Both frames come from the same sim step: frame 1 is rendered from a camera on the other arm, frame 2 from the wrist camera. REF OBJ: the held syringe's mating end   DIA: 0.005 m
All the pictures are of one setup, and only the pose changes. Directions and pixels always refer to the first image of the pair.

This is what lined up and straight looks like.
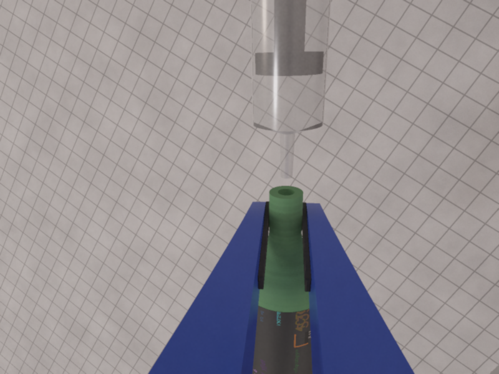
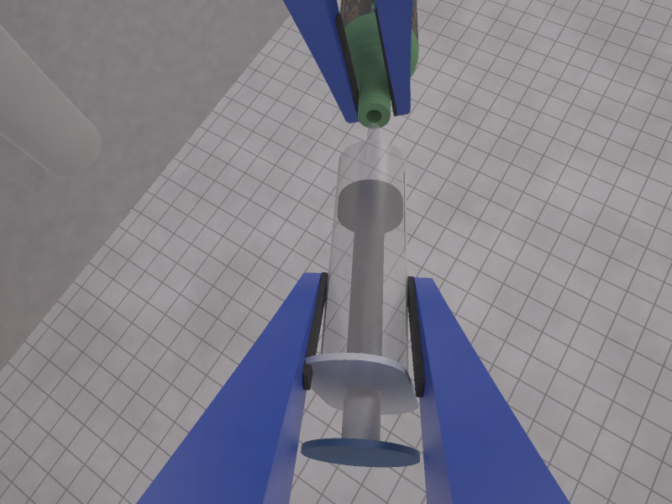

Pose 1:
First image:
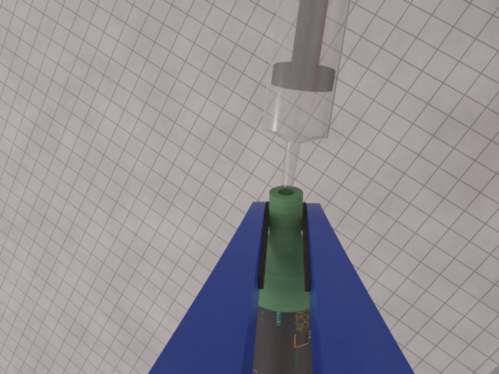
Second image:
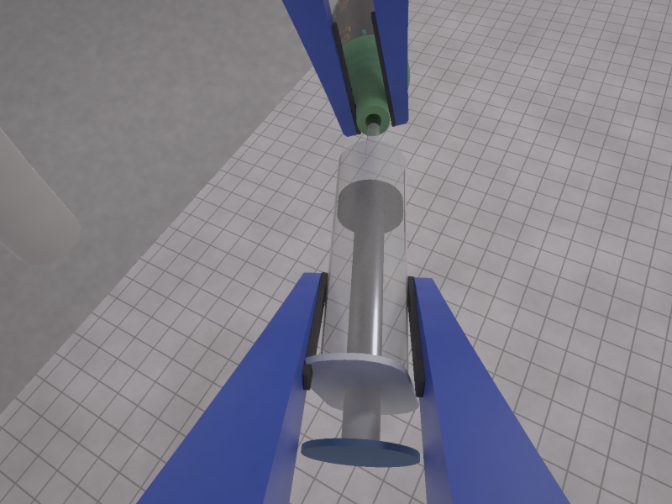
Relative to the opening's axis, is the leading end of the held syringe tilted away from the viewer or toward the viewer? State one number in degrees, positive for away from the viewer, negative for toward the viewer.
-12
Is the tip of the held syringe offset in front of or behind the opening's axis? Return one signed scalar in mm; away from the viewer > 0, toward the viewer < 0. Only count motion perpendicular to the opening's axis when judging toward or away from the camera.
1
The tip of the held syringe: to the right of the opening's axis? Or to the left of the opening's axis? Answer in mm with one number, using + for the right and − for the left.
0
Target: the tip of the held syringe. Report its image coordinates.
(287, 186)
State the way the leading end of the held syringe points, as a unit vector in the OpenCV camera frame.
[-0.12, 0.98, 0.18]
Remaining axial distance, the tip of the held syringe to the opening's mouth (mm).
2 mm

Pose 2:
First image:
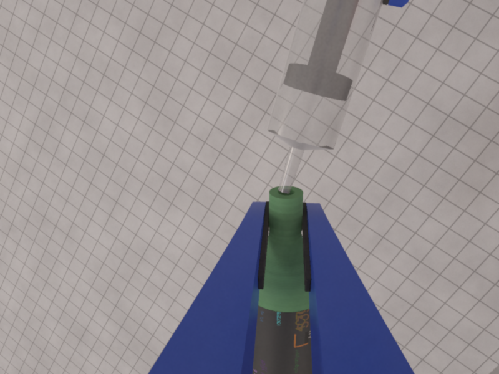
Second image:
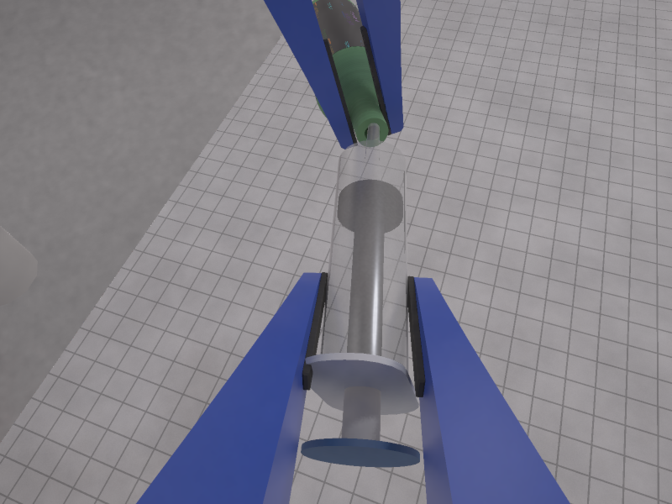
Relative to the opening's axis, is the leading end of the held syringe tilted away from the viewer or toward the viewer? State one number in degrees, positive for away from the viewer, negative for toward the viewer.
-10
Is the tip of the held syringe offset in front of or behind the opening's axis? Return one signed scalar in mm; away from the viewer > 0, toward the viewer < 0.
-3
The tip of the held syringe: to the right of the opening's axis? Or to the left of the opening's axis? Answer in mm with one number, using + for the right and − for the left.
-1
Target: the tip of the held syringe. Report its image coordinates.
(283, 191)
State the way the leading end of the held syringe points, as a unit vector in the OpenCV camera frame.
[-0.26, 0.94, 0.24]
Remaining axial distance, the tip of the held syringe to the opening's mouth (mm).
1 mm

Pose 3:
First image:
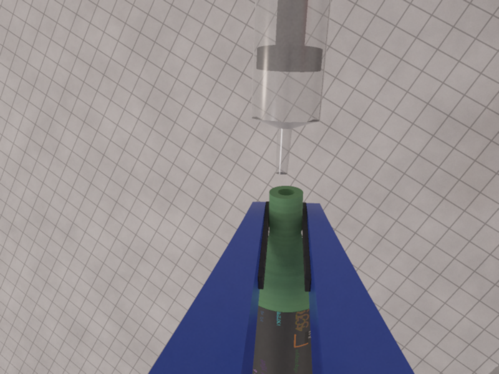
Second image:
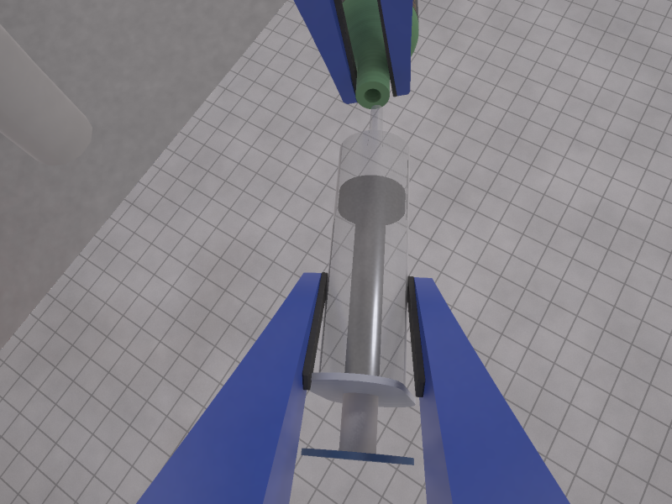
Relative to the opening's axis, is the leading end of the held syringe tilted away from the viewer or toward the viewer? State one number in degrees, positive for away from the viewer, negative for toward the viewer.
-7
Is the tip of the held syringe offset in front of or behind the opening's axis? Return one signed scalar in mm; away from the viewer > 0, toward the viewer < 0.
0
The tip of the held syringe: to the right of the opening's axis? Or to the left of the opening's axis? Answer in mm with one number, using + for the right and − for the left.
-2
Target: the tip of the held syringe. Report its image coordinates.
(281, 173)
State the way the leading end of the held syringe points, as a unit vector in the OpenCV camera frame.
[-0.04, 0.96, 0.26]
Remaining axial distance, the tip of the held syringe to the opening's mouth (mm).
7 mm

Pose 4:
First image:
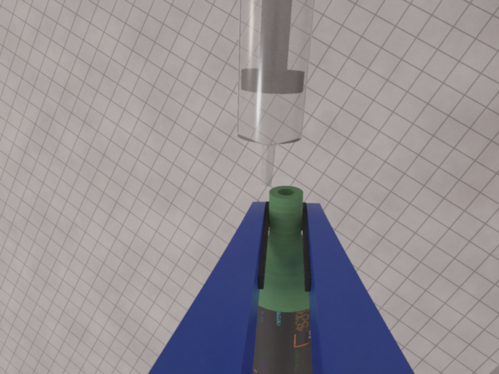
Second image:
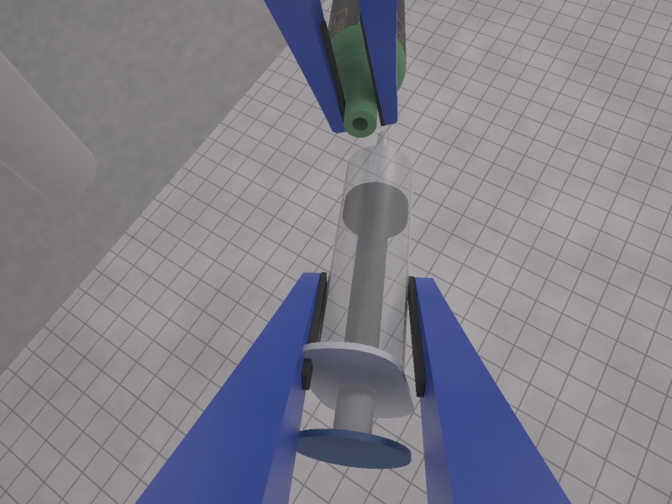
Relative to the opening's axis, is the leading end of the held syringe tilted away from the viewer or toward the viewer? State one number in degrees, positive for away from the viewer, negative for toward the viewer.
0
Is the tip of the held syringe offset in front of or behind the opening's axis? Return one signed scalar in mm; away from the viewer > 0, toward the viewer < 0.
7
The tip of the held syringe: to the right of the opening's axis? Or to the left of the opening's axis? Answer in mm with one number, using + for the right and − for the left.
-7
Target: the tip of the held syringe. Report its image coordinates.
(266, 184)
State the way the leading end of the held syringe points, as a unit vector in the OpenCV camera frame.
[-0.04, 0.92, 0.38]
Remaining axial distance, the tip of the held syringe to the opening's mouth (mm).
0 mm
